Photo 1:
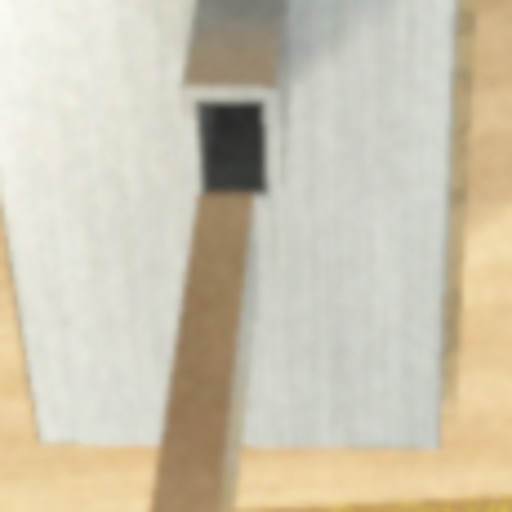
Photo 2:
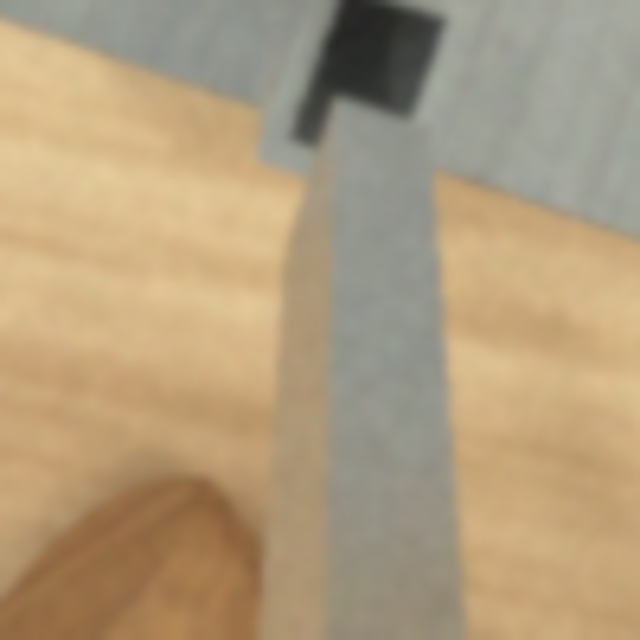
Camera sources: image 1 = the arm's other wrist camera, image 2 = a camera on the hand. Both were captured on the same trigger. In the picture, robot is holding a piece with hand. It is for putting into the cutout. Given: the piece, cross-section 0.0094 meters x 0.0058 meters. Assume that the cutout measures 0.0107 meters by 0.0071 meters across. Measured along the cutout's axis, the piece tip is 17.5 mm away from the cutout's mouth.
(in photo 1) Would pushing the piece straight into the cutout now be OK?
No. Shift the piece 1 mm to the left. Then push it straight in.

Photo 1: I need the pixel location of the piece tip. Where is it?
(229, 235)

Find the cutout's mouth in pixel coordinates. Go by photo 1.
(231, 149)

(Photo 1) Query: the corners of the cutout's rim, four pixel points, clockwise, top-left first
(196, 102), (262, 103), (266, 195), (202, 194)

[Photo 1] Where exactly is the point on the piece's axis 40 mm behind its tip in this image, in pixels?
(199, 472)

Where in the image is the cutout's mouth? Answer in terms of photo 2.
(368, 82)

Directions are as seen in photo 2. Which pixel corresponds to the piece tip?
(357, 188)

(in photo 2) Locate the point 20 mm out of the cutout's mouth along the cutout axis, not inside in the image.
(368, 215)

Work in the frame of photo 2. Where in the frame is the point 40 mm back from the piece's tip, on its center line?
(357, 585)

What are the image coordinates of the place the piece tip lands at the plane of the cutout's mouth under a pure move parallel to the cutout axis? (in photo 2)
(358, 74)

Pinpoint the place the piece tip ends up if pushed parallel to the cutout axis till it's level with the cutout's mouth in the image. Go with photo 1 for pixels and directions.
(239, 152)

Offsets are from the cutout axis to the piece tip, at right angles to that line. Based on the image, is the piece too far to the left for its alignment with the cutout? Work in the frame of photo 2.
Yes

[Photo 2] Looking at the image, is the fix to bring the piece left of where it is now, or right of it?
The fix is to bring it right.
